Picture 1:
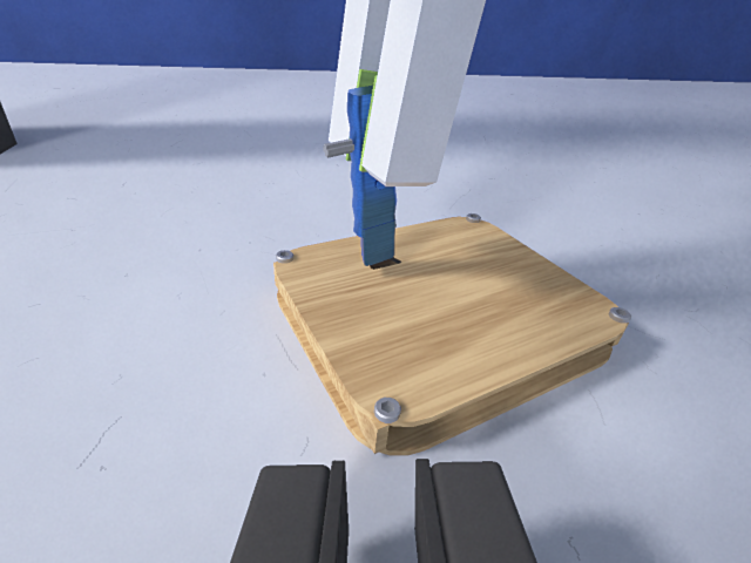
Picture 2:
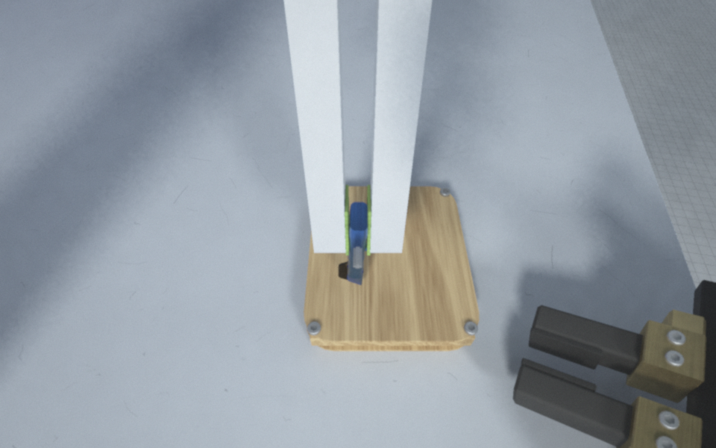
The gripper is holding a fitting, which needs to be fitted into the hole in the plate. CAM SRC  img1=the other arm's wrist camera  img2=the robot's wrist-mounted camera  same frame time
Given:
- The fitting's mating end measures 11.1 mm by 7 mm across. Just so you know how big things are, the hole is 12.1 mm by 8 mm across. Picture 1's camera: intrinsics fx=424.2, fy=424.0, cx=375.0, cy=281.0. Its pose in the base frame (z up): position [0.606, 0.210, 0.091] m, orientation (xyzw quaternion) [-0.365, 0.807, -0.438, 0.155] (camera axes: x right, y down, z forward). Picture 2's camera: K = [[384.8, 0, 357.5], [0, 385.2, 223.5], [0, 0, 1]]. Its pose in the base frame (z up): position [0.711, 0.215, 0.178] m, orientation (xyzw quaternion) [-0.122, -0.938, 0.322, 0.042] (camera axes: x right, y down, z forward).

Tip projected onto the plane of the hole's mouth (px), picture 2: (354, 280)
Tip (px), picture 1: (375, 256)
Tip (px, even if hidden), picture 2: (354, 274)
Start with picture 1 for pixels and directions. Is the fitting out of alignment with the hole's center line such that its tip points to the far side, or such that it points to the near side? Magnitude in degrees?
5° to the far side
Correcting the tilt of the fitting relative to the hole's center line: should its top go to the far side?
Yes
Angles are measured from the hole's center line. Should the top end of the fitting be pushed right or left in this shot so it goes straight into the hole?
Right.
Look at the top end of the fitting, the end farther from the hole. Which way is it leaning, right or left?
Left
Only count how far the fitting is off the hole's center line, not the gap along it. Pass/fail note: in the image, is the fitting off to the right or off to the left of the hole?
Off to the left
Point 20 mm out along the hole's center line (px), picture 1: (387, 207)
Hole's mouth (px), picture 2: (346, 270)
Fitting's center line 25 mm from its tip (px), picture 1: (374, 186)
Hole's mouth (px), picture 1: (382, 260)
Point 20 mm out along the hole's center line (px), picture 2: (345, 247)
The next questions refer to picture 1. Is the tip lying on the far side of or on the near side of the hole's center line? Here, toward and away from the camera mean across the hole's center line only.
Near side
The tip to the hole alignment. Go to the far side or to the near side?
Far side
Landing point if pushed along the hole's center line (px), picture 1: (374, 270)
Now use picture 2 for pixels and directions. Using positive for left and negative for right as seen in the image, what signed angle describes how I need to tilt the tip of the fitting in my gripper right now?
-2°
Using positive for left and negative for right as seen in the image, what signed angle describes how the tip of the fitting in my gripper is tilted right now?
2°
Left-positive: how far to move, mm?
4.0 mm
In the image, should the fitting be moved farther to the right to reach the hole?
No
